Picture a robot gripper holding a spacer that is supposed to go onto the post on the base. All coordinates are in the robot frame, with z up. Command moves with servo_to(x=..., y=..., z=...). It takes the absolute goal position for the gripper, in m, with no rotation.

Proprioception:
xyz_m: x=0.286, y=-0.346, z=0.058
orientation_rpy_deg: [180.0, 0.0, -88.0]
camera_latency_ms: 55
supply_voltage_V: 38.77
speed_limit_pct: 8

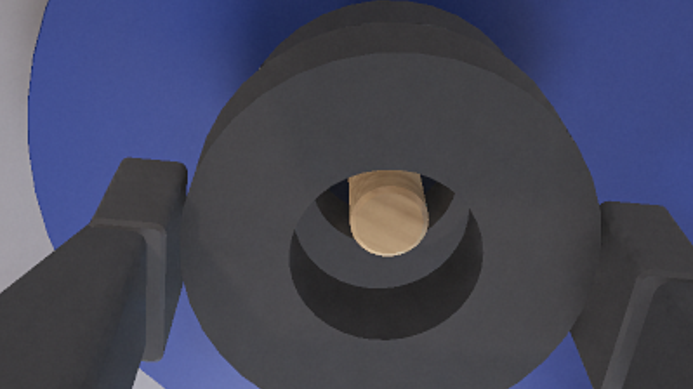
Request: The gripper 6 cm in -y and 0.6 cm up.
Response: servo_to(x=0.286, y=-0.406, z=0.064)

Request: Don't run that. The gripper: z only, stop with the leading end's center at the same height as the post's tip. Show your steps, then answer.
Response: Now at x=0.286, y=-0.346, z=0.058
Move by x=0.000, y=0.000, z=-0.010
x: 0.286 + 0.000 = 0.286
y: -0.346 + 0.000 = -0.346
z: 0.058 - 0.010 = 0.048
So: servo_to(x=0.286, y=-0.346, z=0.048)

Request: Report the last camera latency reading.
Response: 55 ms
